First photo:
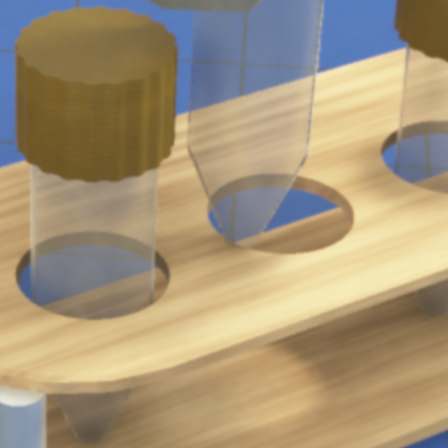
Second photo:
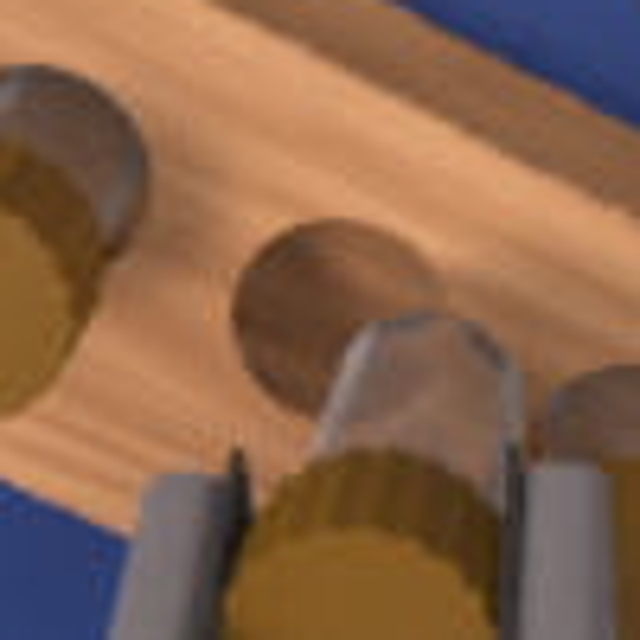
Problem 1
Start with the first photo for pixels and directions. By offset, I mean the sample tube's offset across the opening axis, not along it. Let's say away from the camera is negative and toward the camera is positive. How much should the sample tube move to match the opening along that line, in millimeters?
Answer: -5.9 mm
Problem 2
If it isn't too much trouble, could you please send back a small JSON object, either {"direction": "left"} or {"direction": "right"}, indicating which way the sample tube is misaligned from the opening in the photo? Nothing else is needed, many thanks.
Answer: {"direction": "left"}
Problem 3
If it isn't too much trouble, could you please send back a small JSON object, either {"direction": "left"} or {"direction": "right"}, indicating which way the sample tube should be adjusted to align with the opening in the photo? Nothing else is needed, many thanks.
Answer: {"direction": "right"}
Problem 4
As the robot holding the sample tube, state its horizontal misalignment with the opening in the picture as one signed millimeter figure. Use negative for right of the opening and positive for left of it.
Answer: +3.7 mm
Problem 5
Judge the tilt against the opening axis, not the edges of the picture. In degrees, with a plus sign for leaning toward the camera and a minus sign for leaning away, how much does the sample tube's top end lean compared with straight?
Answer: -2°
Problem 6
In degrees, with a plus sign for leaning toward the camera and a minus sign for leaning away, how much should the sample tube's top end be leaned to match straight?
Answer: +2°
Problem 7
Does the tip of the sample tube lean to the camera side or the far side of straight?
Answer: It leans to the camera side, by 2°.
